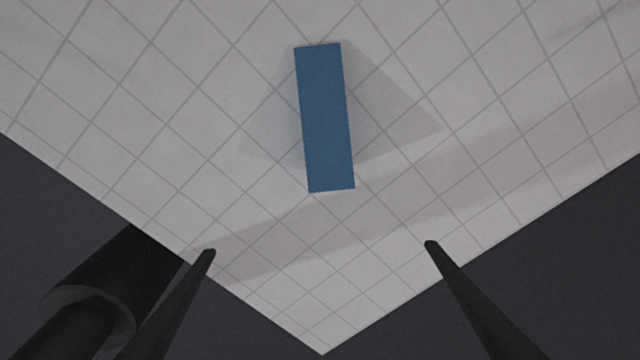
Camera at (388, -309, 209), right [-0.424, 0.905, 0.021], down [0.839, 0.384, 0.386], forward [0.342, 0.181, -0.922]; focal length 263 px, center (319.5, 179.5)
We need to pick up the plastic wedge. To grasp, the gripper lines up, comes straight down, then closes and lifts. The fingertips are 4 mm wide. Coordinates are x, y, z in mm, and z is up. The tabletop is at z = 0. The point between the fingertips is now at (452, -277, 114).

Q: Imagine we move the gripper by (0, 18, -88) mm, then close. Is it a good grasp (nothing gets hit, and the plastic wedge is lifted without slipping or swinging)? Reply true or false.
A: false

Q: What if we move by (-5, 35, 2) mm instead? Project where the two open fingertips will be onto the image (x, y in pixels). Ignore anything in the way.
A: (294, 272) and (497, 264)

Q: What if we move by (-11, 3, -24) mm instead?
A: (245, 207) and (423, 200)
